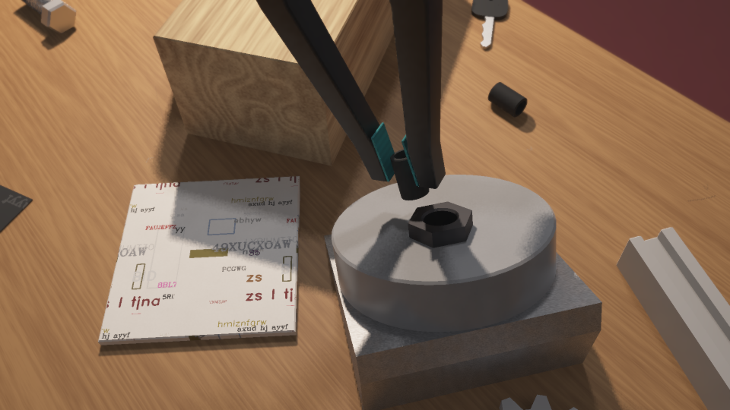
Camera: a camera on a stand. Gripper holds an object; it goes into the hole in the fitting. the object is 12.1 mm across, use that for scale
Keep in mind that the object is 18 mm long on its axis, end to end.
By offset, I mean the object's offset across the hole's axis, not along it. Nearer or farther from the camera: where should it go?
nearer
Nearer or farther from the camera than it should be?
farther
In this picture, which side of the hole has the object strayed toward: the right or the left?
It has strayed toward the left.
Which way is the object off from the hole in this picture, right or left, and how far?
Left, 9 mm
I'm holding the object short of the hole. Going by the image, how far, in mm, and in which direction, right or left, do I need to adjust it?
9 mm, right
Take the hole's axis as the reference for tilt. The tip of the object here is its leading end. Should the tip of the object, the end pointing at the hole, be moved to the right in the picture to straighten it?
No
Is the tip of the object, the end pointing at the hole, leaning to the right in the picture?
Yes
